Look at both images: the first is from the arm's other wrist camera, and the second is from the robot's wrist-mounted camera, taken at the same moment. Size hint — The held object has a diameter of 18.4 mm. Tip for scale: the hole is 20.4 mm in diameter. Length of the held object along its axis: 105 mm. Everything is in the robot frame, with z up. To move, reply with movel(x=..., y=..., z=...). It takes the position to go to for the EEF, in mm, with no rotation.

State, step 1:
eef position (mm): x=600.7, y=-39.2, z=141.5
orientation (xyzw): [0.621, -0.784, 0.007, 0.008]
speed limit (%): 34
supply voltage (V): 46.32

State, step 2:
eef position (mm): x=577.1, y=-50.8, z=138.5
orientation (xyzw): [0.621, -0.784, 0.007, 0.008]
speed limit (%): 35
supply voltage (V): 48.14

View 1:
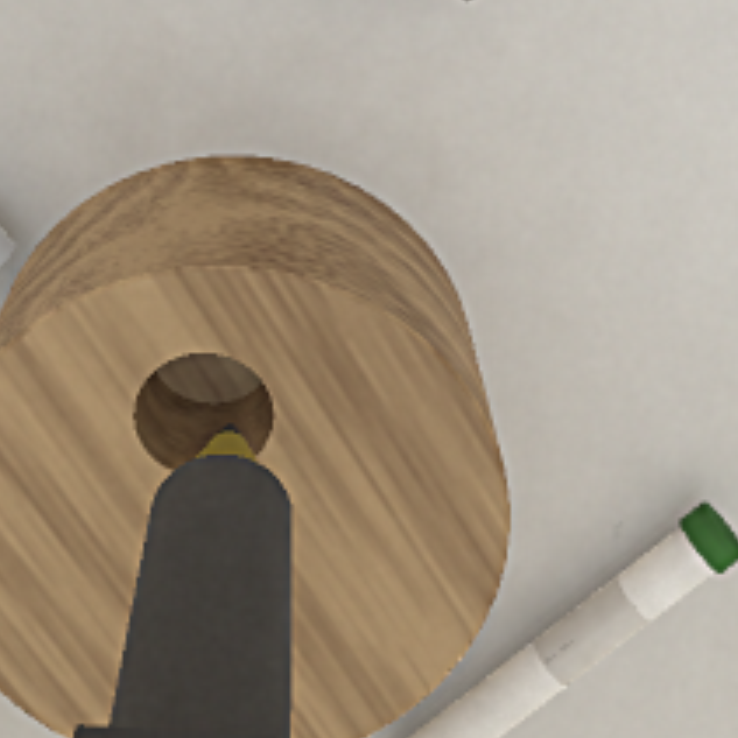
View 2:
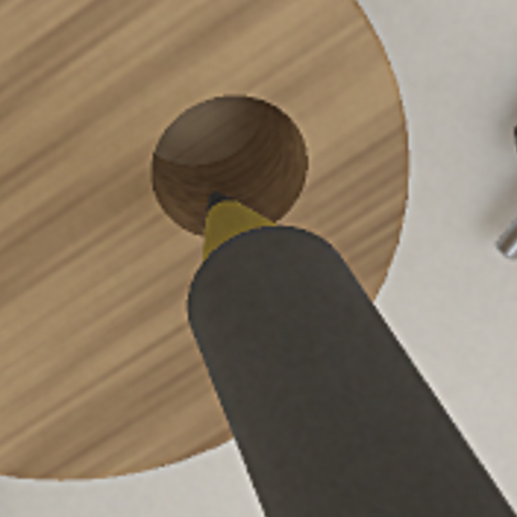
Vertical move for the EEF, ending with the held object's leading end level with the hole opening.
movel(x=577.1, y=-50.8, z=138.3)
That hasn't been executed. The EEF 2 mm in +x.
movel(x=579.1, y=-50.8, z=138.5)
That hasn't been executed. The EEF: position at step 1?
x=600.7, y=-39.2, z=141.5
